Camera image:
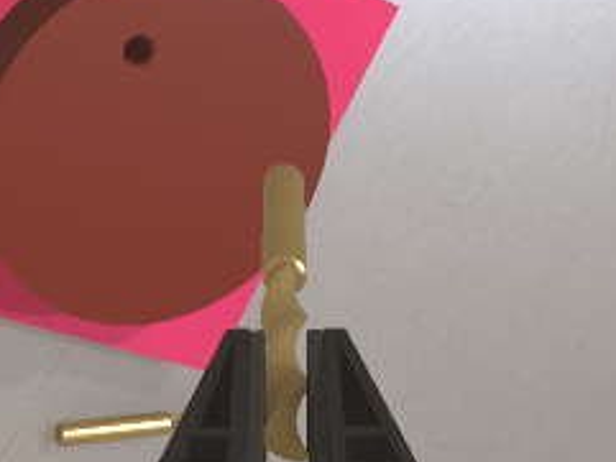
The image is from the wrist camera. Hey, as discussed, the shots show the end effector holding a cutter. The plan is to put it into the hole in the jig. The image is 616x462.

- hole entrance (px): (138, 51)
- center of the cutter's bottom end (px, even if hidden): (284, 180)
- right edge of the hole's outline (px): (153, 49)
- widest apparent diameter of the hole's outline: 31 px
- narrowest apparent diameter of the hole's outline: 27 px
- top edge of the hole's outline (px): (138, 37)
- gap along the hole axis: 91.1 mm
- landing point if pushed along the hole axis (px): (105, 56)
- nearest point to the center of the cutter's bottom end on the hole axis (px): (324, 173)

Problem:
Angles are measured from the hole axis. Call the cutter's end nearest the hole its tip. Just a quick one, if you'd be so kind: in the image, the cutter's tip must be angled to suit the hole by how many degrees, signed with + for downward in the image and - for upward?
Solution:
+2°

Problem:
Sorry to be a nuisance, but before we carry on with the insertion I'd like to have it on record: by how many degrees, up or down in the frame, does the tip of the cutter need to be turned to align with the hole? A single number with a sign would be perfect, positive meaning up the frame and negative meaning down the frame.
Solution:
-2°

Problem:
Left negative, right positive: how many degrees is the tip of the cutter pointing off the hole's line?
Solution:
28°

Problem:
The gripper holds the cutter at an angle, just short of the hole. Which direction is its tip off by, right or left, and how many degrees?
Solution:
Right, 28 degrees

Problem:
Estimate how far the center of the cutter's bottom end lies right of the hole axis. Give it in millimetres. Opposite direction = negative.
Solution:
-8.7
